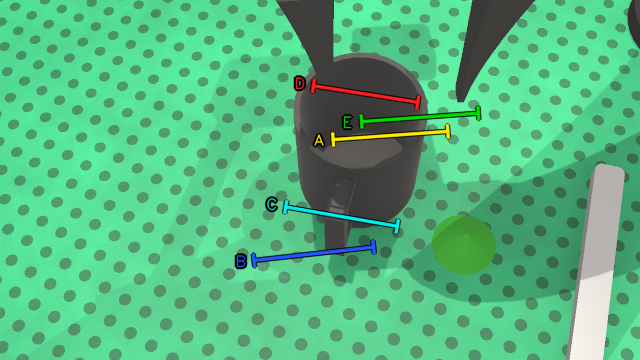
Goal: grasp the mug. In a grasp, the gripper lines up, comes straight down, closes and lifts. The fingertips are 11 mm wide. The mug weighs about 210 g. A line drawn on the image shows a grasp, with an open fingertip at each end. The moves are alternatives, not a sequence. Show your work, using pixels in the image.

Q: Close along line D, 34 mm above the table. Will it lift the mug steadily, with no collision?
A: Open fingertips: (313, 85) and (417, 102)
Way in: clear.
The fingers overlap it by 54 mm from their tips.
They meet a corner or a slope.
That's too steep for friction to hold.
Answer: No.

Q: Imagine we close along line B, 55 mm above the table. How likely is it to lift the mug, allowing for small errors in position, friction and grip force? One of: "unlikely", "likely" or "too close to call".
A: Open fingertips: (253, 260) and (373, 247)
Way in: clear.
Between the pads: nothing. They close 4 mm to the side of it.
Answer: unlikely
